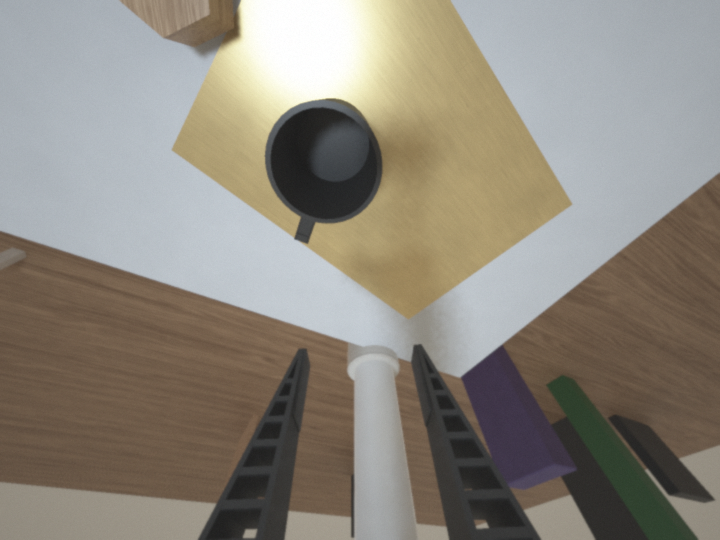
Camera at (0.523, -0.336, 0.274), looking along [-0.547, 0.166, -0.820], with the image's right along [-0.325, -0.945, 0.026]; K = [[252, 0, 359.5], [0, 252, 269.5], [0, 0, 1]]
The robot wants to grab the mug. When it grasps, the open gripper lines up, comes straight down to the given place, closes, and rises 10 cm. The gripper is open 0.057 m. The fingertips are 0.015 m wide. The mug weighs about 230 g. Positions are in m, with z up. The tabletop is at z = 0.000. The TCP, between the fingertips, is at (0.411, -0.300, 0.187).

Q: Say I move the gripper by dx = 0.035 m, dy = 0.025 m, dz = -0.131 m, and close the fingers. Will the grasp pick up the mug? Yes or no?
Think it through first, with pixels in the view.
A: Open fingertips: (287, 218) and (349, 217)
Their height above the table: 0.055 m
Way in: clear.
The fingers overlap it by 0.034 m from their tips.
Width at the pads: 0.017 m
Once gripped, the pads press on it head-on.
Weight: about 230 g
Center of mass: (328, 160), 0.053 m horizontally from the middle of where it's gripped
The pads can hold that.
Answer: Yes
